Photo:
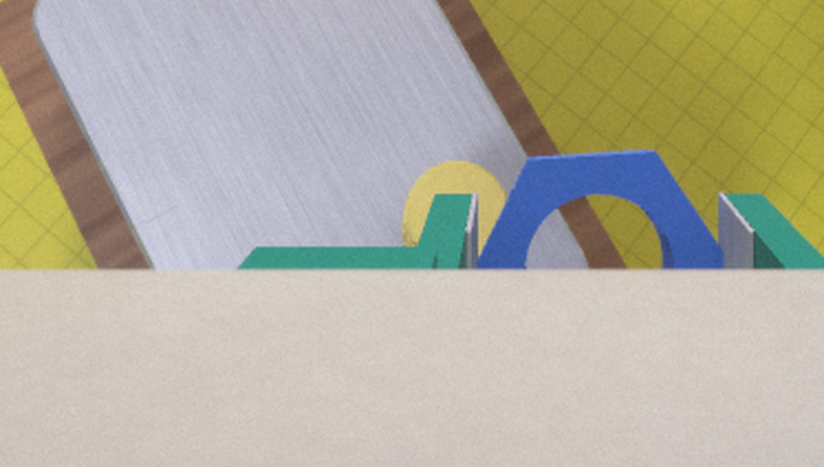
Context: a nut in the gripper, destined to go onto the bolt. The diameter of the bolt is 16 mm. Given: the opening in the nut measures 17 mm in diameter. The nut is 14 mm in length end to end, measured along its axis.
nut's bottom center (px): (593, 258)
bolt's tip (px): (457, 211)
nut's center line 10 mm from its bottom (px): (598, 266)
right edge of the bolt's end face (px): (505, 212)
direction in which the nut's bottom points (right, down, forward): [0.00, 0.14, 0.99]
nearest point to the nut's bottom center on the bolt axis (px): (472, 174)
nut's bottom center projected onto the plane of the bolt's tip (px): (558, 281)
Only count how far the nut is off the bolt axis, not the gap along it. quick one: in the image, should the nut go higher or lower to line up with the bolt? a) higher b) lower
a
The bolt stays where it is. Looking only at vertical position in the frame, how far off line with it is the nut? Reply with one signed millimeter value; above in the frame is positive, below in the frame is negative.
-10.1 mm
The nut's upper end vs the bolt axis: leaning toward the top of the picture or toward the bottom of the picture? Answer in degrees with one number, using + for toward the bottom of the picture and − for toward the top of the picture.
11
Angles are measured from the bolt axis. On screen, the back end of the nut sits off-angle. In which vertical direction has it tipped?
Down
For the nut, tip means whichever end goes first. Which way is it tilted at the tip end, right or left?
right
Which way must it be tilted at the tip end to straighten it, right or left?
left
